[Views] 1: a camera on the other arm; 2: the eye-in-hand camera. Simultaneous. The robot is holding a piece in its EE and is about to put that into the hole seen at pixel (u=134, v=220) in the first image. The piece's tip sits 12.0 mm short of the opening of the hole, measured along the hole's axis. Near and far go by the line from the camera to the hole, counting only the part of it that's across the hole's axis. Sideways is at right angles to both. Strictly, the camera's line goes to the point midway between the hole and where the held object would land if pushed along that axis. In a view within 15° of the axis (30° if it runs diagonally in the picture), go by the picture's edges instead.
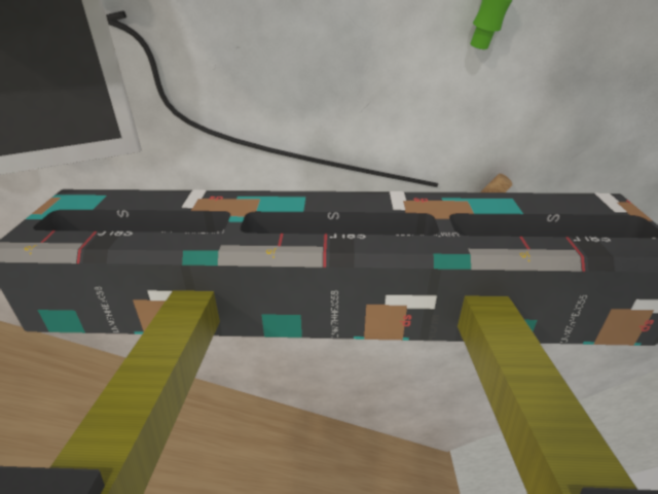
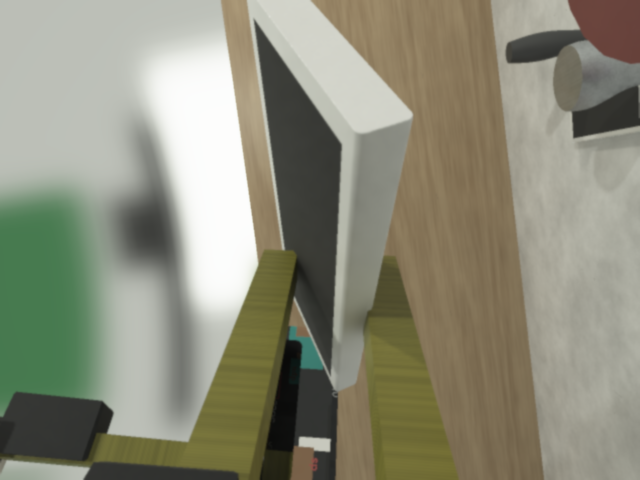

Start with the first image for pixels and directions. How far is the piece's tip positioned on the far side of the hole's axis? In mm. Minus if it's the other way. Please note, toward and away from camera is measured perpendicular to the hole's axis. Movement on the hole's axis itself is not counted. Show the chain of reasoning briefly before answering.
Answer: The first image: leading end at (50, 161), hole at (134, 220)
The second image: leading end at (319, 329), hole at (282, 404)
Let g be the gap along the axis, d the offset away from the first image's camera, and s the offset to the right in the first image
s ≈ -15.3 mm
In the first image it looks 21.8 mm out along the axis: 0.89 g + 0.46 d + 0.03 s = 21.8
In the second image it looks 21.4 mm across the axis (right is positive): 0.97 d + 0.22 s = 21.4
Solving: g = 11.8 mm, d = 25.5 mm
Answer: 25.5

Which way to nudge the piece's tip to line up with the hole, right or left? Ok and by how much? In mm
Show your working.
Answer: Leading end at (50, 161), hole at (134, 220)
Gap along the axis ≈ 12.0 mm
Pushed straight in, it lands at (65, 198)
Its miss has a component of 57.7 px left
Scale that way ≈ 3.78 px/mm
Offset = 57.7 / 3.78 = 15.3 mm
Answer: 15.3 mm right

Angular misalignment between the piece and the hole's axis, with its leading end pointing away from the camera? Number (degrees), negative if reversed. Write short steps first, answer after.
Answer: If it were straight, the piece would be seen about 72° from end-on
It's seen about 71° from end-on
Its rear end leans 72 - 71 = 1° closer to the camera, so its leading end points farther from the camera
Answer: 1

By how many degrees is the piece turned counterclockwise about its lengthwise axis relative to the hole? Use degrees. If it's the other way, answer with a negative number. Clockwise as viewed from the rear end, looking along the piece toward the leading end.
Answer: 27

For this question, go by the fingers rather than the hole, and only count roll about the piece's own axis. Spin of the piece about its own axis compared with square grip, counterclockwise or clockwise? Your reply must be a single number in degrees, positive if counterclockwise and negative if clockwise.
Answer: 27
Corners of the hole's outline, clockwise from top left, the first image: (28, 230), (53, 209), (232, 210), (223, 232)
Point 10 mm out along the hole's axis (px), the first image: (124, 187)
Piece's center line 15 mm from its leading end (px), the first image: (29, 108)
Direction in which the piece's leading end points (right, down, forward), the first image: [0.01, 0.81, 0.58]
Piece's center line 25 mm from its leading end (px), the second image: (318, 300)
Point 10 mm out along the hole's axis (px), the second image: (280, 397)
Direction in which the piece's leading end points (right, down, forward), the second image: [0.02, 0.57, 0.82]
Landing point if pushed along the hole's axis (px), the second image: (319, 341)
